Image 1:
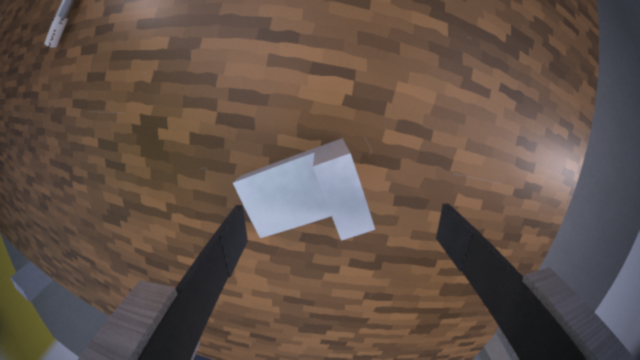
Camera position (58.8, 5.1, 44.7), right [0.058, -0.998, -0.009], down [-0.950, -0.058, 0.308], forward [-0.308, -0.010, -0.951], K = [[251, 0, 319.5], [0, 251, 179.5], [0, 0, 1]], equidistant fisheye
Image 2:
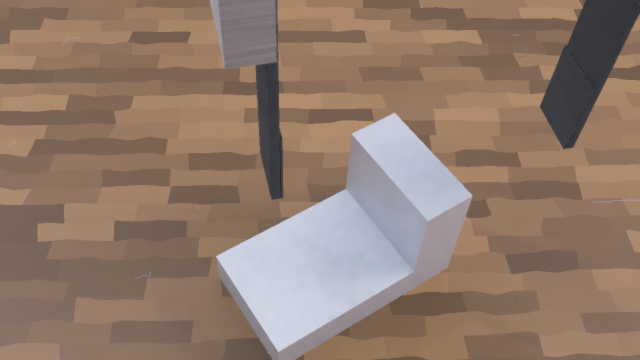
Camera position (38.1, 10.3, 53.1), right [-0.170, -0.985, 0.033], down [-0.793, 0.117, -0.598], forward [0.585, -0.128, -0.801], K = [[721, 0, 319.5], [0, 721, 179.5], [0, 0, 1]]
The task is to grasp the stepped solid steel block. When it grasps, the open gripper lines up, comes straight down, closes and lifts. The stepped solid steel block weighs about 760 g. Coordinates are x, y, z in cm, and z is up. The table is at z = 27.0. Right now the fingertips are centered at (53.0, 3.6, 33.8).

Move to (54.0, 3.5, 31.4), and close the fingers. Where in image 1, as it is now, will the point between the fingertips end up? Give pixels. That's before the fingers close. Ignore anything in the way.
(345, 188)

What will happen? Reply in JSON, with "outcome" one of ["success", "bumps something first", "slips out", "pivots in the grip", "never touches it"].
{"outcome": "success"}
